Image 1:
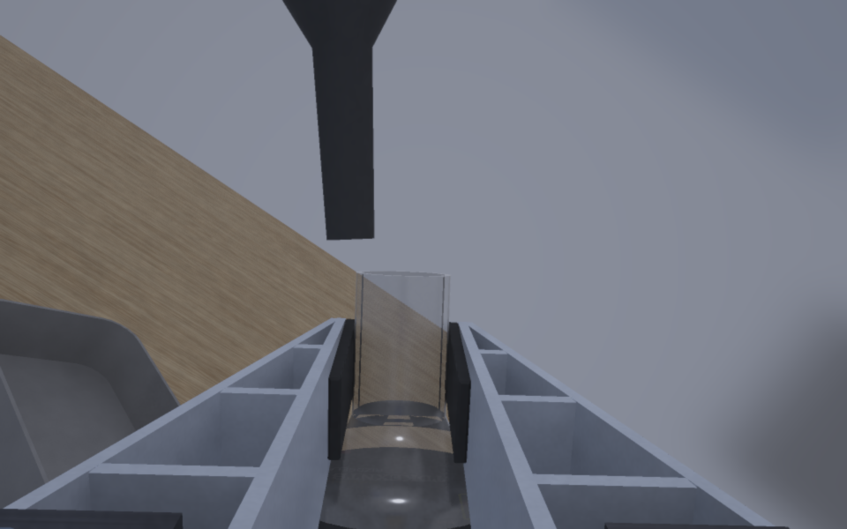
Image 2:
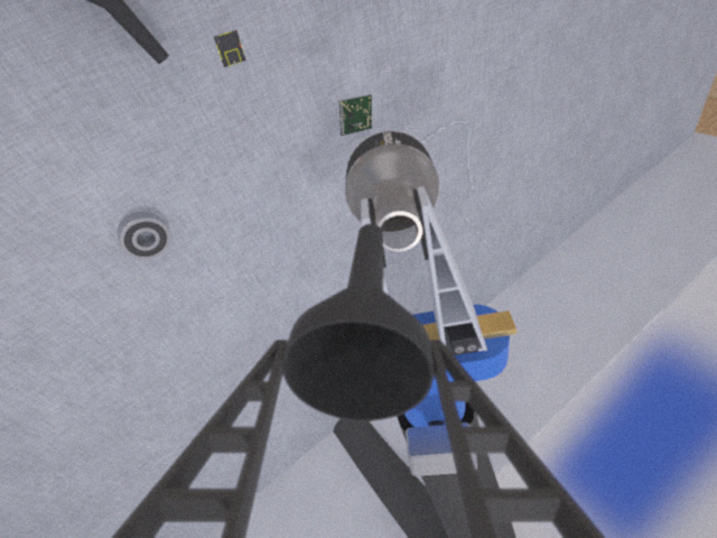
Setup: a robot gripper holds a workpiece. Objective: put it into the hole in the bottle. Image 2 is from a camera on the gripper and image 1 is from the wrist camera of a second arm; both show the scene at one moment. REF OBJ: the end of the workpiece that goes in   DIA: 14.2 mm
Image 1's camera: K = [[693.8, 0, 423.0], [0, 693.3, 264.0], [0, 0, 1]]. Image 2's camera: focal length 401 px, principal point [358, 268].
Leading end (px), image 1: [350, 239]
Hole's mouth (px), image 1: [403, 273]
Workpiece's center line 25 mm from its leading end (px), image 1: [346, 134]
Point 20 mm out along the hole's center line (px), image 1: [406, 186]
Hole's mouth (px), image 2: [399, 232]
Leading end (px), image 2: [370, 234]
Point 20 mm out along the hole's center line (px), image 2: [402, 254]
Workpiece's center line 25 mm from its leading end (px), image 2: [367, 265]
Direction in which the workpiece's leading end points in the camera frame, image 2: [0.07, -0.58, 0.81]
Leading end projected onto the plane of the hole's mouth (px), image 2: [370, 226]
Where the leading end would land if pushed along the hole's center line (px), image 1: [349, 270]
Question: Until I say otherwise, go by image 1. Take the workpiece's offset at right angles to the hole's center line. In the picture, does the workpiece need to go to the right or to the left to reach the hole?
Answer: It needs to go to the right.
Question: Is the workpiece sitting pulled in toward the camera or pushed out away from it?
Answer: Pushed out away from the camera, 6.6 mm.
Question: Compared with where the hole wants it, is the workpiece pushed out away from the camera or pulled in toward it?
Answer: Pushed out
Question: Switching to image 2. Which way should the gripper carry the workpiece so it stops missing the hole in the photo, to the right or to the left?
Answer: It should carry it to the right.
